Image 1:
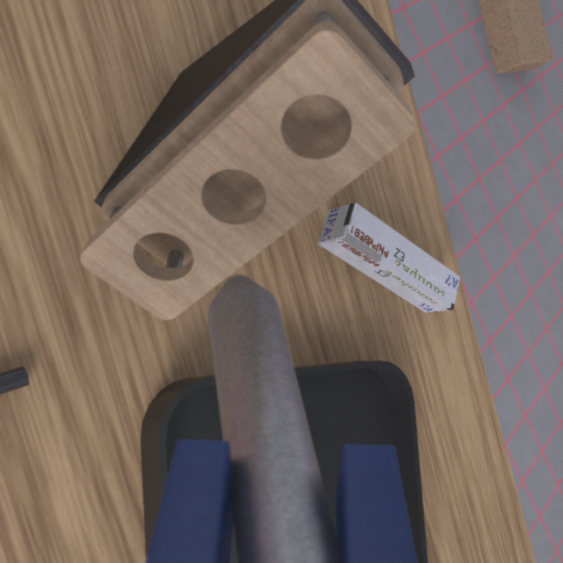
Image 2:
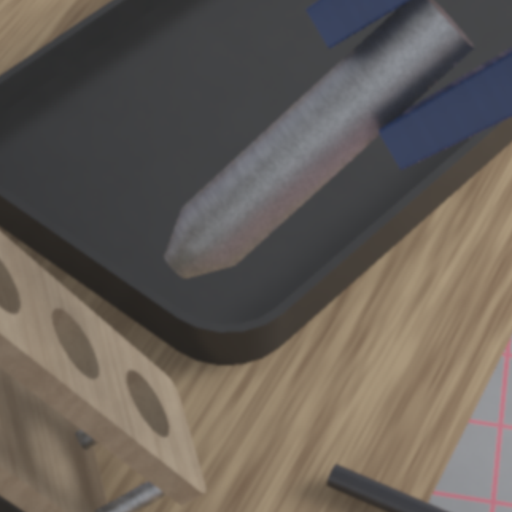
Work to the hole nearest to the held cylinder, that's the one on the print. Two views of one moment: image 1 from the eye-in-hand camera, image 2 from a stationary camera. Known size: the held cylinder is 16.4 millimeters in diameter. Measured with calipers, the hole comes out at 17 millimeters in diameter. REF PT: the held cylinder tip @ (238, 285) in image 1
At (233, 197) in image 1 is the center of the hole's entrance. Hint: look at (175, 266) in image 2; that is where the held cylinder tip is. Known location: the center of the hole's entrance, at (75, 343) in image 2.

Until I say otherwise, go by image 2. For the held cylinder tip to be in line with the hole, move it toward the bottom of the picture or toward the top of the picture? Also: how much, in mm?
down, 3.3 mm
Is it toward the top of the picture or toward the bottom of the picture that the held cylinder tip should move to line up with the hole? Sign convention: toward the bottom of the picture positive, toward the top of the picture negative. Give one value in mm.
+3.3
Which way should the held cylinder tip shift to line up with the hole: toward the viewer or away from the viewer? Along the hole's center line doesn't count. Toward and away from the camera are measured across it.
toward
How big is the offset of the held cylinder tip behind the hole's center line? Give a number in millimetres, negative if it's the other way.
+8.8
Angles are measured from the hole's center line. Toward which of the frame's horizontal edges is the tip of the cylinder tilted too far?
Toward the bottom edge
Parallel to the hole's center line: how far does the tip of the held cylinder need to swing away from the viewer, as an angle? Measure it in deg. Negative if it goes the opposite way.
-1
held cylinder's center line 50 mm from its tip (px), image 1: (270, 460)
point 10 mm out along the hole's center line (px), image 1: (230, 219)
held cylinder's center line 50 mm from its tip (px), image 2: (350, 106)
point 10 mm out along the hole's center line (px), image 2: (115, 320)
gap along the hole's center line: 24.5 mm
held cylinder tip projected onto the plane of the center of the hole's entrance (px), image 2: (79, 323)
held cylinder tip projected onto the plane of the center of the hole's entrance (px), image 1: (245, 226)
